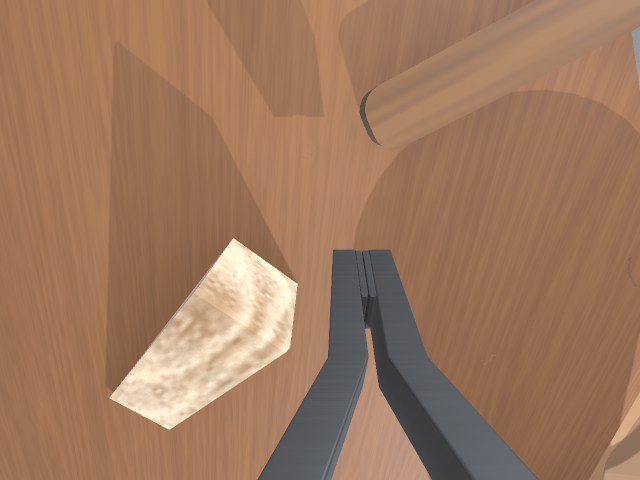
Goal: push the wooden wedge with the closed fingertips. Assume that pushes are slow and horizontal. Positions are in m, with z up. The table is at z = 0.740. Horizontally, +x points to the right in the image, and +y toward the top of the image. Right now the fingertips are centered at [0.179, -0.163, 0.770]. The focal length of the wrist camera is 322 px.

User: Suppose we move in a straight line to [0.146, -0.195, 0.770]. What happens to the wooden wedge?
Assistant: It slides, and turns clockwise by about 15° (seen from above).

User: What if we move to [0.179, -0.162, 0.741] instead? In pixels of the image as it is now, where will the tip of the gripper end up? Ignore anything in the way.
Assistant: [349, 229]

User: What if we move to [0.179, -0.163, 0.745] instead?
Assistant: [350, 236]

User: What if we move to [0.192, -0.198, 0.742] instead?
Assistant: [379, 319]

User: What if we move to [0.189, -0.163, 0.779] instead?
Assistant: [405, 284]

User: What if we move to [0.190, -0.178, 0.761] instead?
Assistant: [387, 298]

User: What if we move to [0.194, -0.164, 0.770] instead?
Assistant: [415, 270]

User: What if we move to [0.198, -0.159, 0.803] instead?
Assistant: [496, 331]
